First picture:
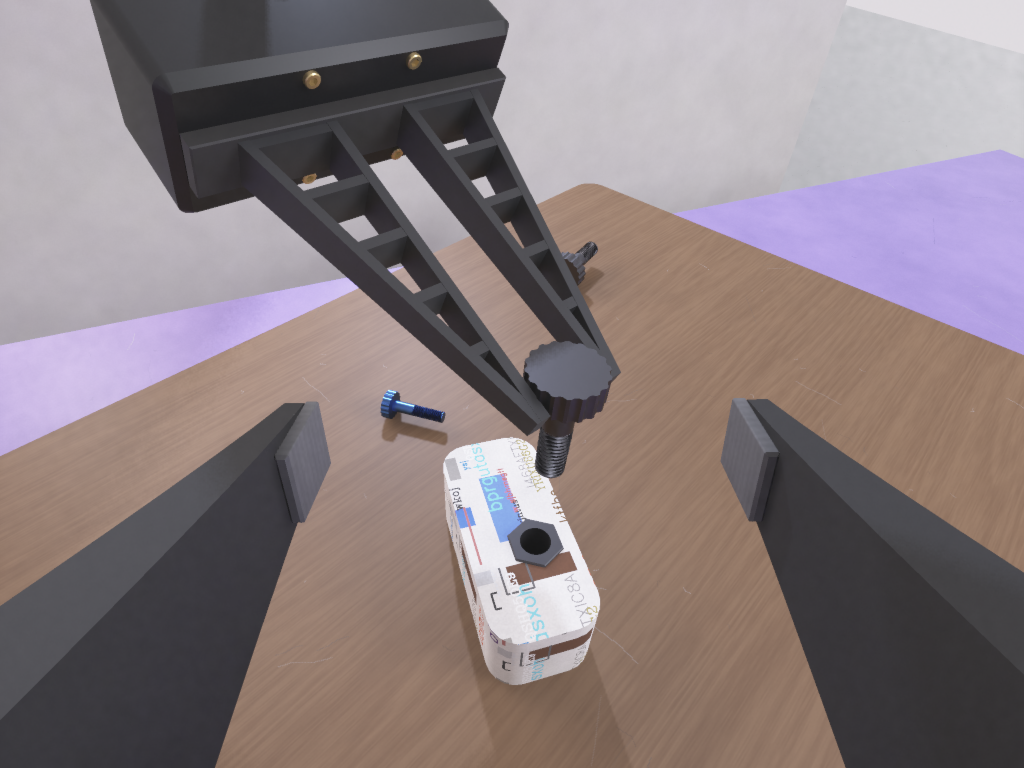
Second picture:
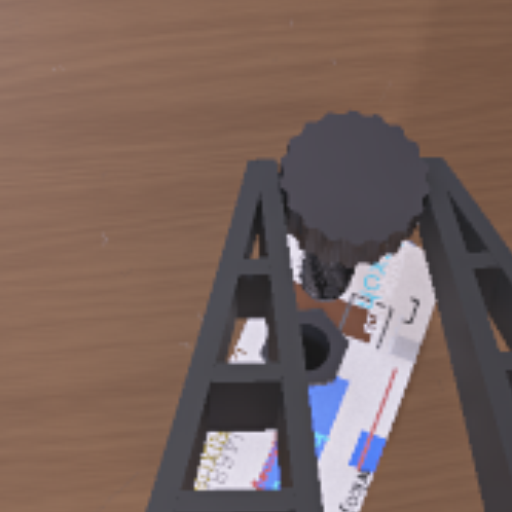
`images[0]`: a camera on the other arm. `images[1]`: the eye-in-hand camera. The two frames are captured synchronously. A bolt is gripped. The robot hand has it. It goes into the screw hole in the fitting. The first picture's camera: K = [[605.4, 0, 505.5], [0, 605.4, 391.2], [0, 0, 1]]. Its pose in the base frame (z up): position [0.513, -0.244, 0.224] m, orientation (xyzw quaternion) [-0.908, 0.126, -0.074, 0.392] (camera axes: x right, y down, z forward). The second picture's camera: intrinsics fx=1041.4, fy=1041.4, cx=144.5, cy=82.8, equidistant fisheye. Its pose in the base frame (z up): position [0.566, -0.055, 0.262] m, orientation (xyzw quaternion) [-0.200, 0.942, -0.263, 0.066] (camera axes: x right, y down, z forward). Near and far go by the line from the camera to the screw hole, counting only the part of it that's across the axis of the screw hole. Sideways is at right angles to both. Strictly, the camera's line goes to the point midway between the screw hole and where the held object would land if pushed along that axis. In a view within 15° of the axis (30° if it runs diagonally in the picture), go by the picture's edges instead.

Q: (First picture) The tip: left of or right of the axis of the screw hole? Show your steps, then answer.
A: Tip at (549, 466), screw hole at (535, 541)
Gap along the axis ≈ 41.9 mm
Pushed straight in, it lands at (539, 540)
Its miss has a component of 4.3 px right
Scale that way ≈ 2.75 px/mm
Offset = 4.3 / 2.75 = 1.6 mm
Final answer: right
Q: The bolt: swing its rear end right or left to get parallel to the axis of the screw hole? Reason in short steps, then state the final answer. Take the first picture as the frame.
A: Tip at (549, 466)
30 mm back along its center line: (562, 400)
If it were straight, that would be at (558, 398)
The difference has a component of 4.2 px right
At about 3.53 px/mm, that's 4.2 / 3.53 = 1.2 mm
Its rear end leans asin(1.2 / 30) = 2° that way, so its tip points left
Final answer: left
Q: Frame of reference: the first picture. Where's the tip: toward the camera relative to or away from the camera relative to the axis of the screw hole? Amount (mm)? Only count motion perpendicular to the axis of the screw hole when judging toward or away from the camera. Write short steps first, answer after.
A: The first picture: tip at (549, 466), screw hole at (535, 541)
The second picture: tip at (324, 279), screw hole at (305, 347)
Let g be the gap along the axis, d the offset away from the first picture's camera, and s the offset to the right in the first picture
s ≈ 1.6 mm
In the first picture it looks 23.4 mm out along the axis: 0.55 g + 0.83 d - 0.01 s = 23.4
In the second picture it looks 13.4 mm out along the axis: 0.31 g - 0.87 d + 0.39 s = 13.4
Solving: g = 42.1 mm, d = 0.3 mm
Final answer: away, 0.3 mm
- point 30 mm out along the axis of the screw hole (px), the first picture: (541, 490)
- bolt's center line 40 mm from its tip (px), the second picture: (353, 181)
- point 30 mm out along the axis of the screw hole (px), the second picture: (323, 304)
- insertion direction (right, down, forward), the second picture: [0.02, 0.52, 0.85]
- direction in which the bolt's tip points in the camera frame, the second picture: [0.04, 0.55, 0.83]
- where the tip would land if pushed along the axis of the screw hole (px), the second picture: (299, 343)
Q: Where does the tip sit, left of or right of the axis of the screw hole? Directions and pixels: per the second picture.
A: left
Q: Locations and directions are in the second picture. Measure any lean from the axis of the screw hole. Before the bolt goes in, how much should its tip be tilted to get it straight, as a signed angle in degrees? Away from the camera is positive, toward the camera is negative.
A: +2°
